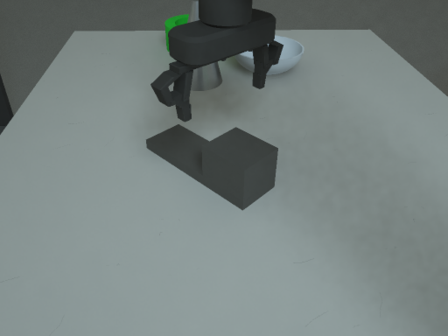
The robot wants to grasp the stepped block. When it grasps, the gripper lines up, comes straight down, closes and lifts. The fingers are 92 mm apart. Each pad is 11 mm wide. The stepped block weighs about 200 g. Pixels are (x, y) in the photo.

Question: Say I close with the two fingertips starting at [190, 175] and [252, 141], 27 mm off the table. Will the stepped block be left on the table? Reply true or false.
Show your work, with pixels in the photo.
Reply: Way in: clear.
The fingers overlap it by 25 mm from their tips.
Width at the pads: 51 mm
Once gripped, the pads press on it head-on.
Weight: about 200 g
Center of mass: [223, 162], 4 mm horizontally from the middle of where it's gripped
The pads can hold that.
Answer: false
